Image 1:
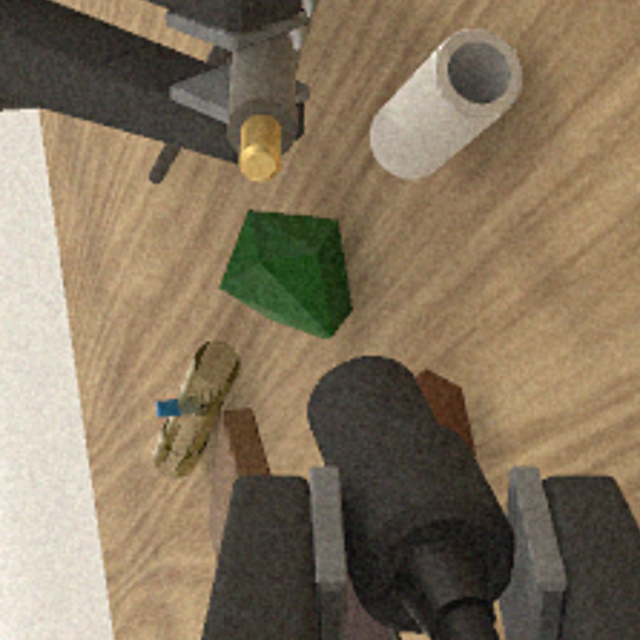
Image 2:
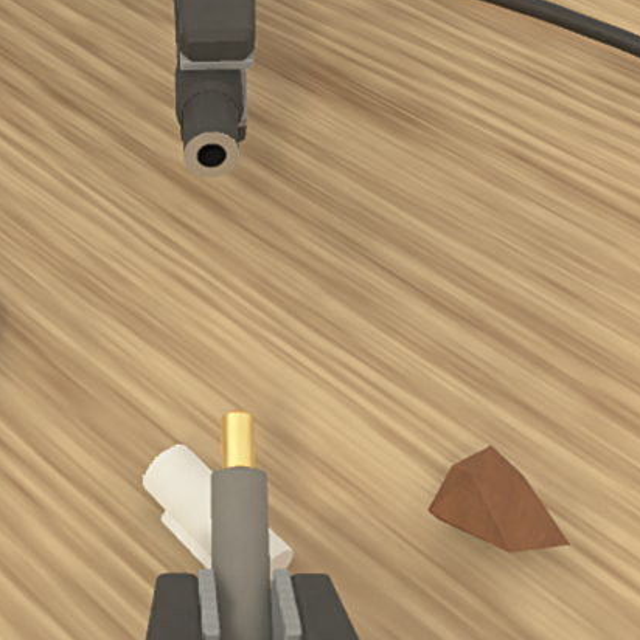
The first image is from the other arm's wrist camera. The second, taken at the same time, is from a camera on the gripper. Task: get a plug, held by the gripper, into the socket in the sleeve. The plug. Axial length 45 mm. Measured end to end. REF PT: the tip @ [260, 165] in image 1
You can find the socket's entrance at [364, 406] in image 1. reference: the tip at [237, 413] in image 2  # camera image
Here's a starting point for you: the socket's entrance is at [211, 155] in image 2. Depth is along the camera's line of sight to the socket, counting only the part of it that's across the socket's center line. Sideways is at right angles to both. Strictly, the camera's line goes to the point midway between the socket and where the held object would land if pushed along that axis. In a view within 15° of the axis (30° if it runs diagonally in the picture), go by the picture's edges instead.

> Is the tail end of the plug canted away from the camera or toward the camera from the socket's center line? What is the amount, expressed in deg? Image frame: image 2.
away, 12°
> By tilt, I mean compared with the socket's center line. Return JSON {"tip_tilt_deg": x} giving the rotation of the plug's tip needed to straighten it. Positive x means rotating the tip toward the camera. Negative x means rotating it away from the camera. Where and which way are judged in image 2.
{"tip_tilt_deg": -12}
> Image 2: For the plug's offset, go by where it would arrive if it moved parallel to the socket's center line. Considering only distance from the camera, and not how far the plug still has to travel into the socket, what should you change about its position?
Move it closer to the camera
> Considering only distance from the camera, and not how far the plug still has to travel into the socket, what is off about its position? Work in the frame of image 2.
It is too far from the camera
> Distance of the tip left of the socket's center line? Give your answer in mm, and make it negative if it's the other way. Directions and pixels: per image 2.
-2
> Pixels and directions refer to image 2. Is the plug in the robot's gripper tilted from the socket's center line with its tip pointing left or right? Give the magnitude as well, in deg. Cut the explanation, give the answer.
right, 1°
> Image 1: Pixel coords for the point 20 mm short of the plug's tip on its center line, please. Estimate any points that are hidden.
[262, 103]
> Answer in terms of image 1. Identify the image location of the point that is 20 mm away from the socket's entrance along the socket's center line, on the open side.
[318, 304]
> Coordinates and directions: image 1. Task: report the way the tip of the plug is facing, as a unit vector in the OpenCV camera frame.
[-0.02, 0.51, -0.86]
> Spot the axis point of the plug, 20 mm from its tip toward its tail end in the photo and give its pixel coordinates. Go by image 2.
[239, 528]
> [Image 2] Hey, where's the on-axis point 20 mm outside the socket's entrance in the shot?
[214, 229]
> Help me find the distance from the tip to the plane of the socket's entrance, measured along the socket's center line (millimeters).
61 mm
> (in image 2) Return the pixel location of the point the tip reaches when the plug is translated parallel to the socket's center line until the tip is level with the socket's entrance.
[223, 161]
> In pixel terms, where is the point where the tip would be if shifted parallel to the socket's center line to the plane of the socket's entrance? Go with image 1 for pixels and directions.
[378, 426]
